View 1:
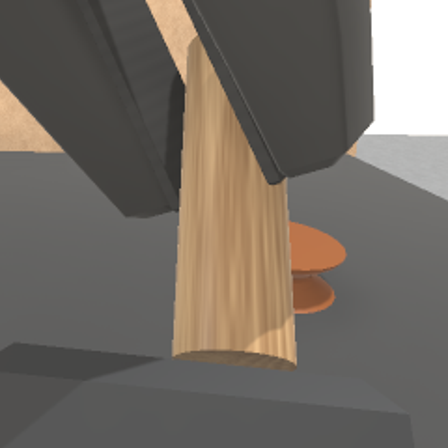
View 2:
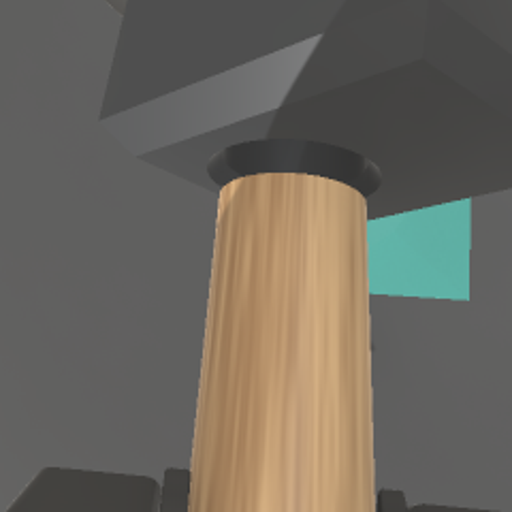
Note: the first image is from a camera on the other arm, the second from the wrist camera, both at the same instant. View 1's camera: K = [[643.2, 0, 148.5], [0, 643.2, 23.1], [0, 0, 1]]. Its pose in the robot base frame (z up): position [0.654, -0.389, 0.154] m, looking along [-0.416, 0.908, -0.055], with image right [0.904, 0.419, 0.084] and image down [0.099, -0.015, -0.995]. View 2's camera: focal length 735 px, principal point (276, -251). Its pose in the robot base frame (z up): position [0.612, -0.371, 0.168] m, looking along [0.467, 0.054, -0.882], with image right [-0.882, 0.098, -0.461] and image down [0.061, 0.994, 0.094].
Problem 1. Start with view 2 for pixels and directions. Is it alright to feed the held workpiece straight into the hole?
Yes. It's lined up and straight, so push it straight in.
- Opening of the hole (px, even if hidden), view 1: (233, 386)
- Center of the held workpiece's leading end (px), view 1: (233, 363)
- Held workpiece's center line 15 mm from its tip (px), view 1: (233, 206)
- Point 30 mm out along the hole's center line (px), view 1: (233, 99)
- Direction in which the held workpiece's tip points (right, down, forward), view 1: [-0.08, 0.79, -0.61]
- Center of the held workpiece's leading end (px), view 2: (292, 201)
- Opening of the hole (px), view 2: (294, 175)
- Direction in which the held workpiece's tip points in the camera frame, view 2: [0.06, -0.65, 0.76]
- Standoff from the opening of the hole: 2 mm
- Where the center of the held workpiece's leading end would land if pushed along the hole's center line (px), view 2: (293, 175)
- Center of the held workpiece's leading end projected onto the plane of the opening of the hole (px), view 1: (233, 386)
